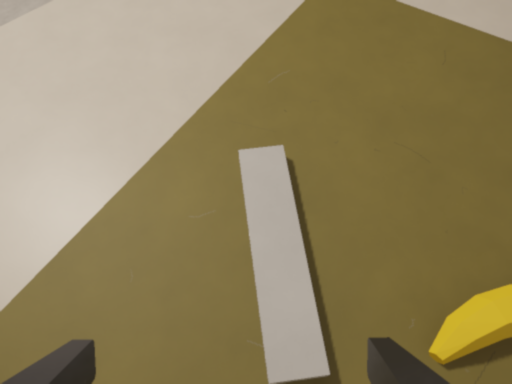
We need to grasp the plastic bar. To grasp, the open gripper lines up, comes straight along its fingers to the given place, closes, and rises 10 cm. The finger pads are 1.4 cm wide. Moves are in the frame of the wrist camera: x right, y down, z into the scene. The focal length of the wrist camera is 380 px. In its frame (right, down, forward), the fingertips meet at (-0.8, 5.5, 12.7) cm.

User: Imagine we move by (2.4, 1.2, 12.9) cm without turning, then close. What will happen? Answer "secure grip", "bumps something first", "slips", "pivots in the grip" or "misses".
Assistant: secure grip

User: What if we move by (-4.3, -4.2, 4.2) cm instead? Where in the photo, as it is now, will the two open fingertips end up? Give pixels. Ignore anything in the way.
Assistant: (39, 222) and (243, 220)
